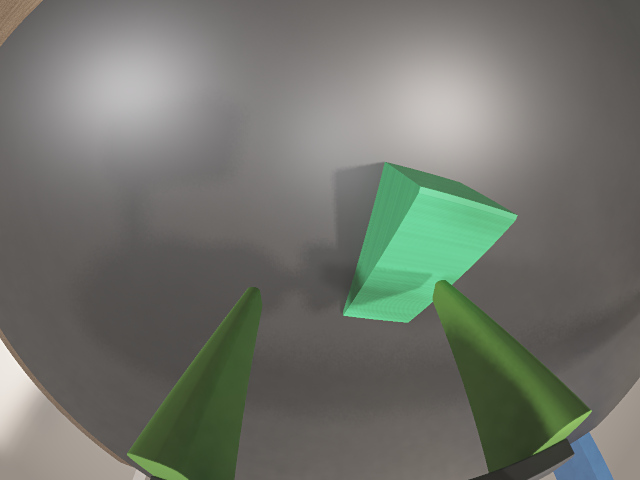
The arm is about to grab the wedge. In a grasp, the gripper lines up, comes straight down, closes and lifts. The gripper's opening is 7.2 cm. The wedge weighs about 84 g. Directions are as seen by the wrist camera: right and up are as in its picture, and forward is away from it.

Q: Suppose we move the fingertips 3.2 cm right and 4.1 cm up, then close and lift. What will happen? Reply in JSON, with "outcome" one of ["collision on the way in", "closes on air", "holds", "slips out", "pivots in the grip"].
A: {"outcome": "holds"}

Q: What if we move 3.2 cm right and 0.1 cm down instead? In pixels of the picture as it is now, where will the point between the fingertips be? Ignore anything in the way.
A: (425, 296)

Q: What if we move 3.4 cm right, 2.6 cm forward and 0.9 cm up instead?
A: (411, 266)
